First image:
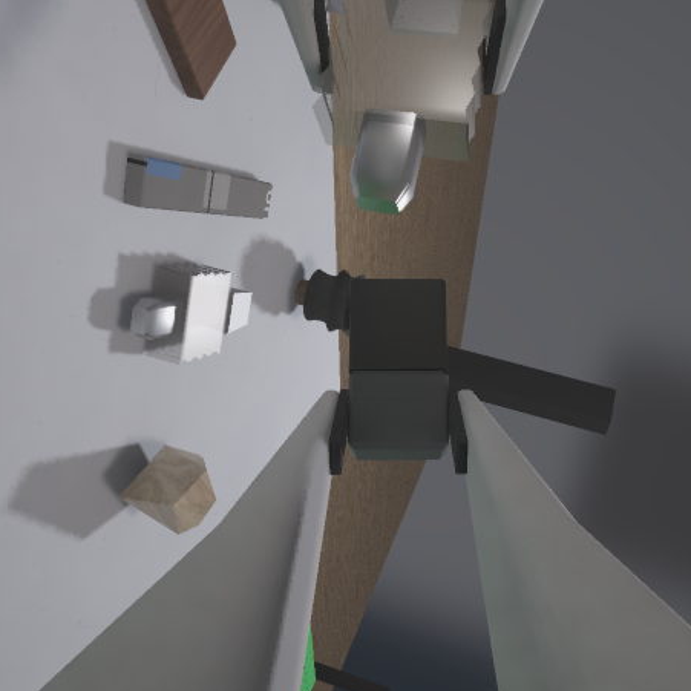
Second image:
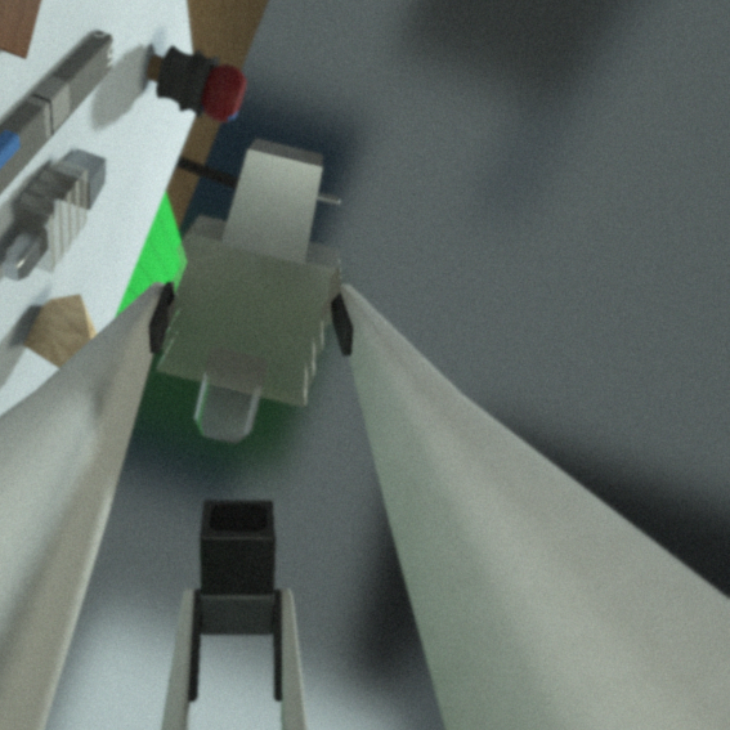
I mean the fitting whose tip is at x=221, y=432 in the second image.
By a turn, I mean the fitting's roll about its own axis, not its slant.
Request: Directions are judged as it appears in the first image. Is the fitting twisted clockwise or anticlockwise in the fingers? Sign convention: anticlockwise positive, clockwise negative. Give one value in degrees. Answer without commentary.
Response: +7

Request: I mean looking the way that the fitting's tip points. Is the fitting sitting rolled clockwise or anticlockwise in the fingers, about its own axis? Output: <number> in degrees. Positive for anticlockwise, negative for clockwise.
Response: -7

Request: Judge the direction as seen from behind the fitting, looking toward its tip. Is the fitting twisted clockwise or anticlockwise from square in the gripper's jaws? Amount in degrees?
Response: 7° clockwise
